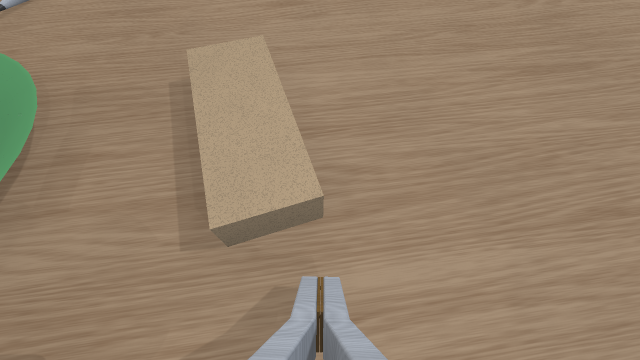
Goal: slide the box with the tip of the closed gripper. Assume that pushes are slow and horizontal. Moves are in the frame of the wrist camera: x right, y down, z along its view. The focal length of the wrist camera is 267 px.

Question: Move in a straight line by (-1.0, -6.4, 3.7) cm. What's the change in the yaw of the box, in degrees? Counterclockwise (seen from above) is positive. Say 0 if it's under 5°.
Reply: 11

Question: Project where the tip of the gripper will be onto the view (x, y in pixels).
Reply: (303, 163)

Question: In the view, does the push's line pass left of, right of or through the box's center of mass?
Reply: Right of it

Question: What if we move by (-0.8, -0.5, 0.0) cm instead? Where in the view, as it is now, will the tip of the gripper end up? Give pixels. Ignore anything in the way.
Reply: (303, 283)
